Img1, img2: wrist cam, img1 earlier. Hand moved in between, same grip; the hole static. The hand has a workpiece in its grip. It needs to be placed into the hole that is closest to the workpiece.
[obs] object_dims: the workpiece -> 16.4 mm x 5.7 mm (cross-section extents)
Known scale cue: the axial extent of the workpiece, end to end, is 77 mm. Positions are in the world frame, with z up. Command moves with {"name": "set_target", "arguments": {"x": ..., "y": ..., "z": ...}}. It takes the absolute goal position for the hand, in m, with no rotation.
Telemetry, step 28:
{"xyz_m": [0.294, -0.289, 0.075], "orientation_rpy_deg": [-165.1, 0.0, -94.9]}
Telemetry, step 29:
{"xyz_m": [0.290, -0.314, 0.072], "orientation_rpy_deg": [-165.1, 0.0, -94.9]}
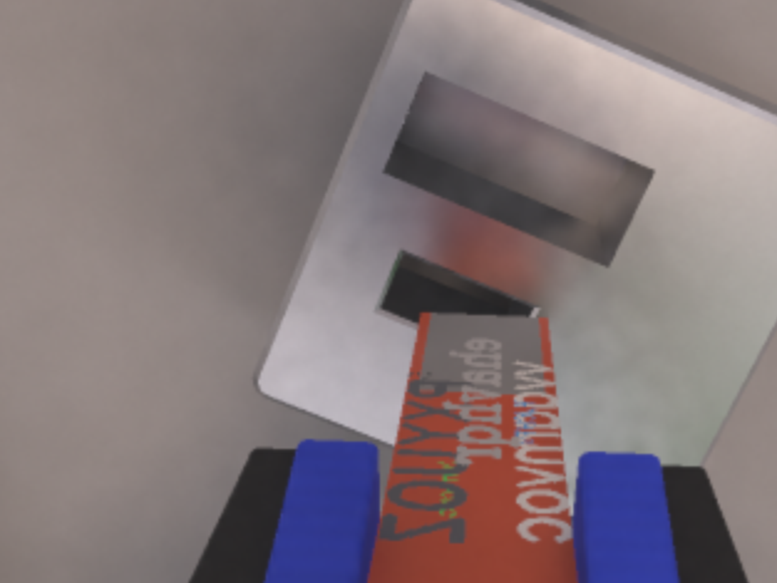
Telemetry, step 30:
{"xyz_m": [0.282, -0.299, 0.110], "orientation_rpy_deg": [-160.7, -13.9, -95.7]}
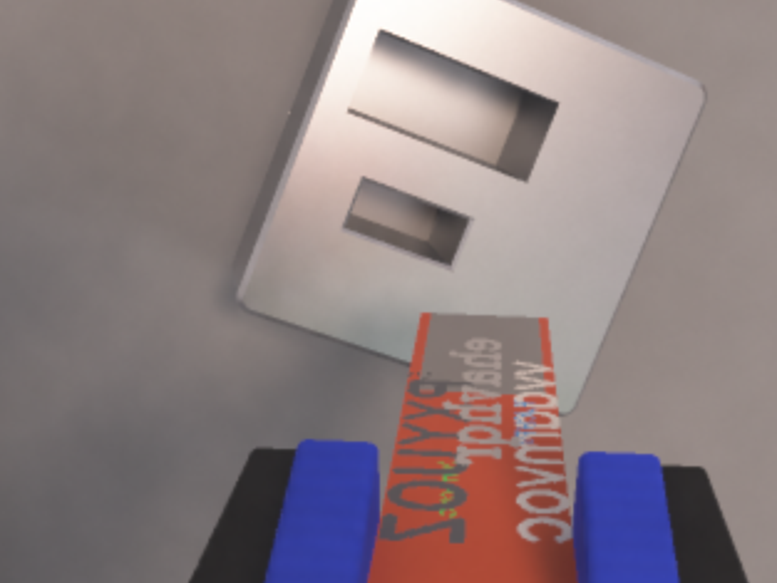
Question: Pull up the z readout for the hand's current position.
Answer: 0.110
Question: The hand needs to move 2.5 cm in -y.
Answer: {"name": "set_target", "arguments": {"x": 0.282, "y": -0.324, "z": 0.110}}
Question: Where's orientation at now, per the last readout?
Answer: [-160.7, -13.9, -95.7]
